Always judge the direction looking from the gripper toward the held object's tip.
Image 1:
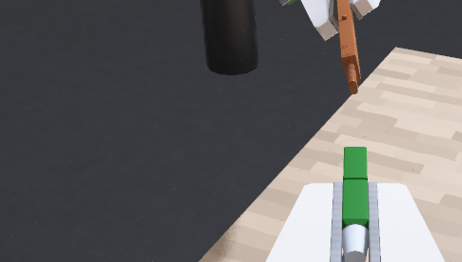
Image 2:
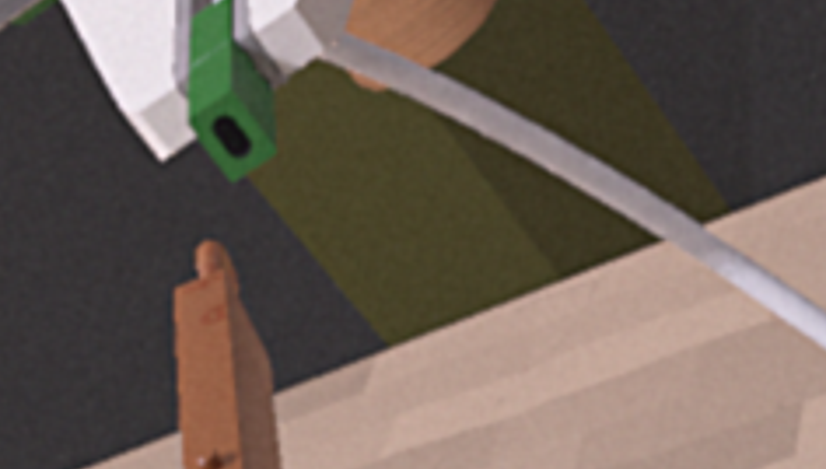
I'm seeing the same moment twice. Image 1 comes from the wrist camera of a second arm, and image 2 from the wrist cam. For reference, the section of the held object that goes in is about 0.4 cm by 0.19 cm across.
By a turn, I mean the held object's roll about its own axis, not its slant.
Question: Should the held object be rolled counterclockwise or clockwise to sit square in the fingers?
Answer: clockwise
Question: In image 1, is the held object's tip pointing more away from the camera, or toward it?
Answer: toward
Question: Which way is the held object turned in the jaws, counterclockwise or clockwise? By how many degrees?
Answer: counterclockwise, 22°
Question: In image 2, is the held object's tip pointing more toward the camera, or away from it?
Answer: away
